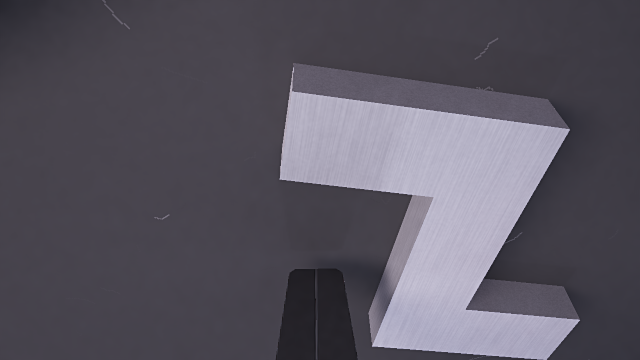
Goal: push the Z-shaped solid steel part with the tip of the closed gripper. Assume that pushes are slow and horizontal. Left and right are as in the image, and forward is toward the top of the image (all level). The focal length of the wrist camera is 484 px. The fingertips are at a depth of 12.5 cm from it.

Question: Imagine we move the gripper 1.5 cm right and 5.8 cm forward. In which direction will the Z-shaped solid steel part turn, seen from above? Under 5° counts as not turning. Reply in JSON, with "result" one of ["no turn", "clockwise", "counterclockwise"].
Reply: {"result": "clockwise"}

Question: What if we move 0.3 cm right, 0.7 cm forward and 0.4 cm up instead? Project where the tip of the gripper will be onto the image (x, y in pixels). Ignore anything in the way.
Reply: [327, 268]
